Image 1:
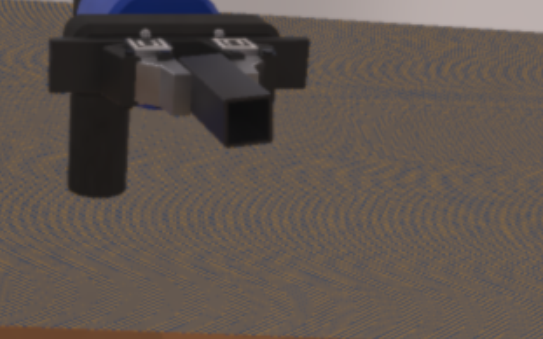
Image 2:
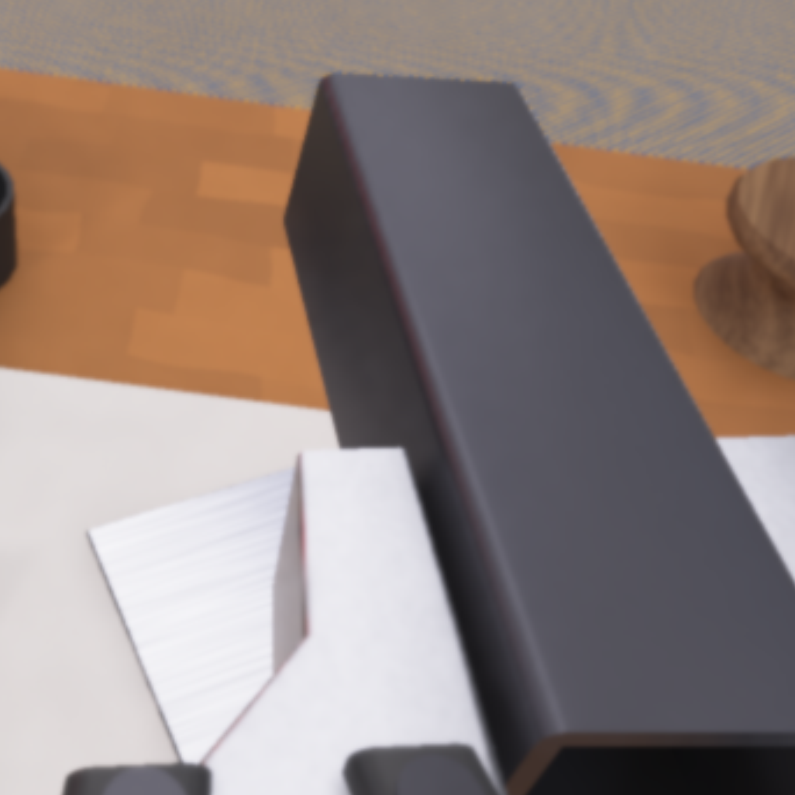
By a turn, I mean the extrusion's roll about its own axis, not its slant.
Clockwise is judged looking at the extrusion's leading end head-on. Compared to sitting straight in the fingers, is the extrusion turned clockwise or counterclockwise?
counterclockwise

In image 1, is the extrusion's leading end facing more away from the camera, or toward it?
toward
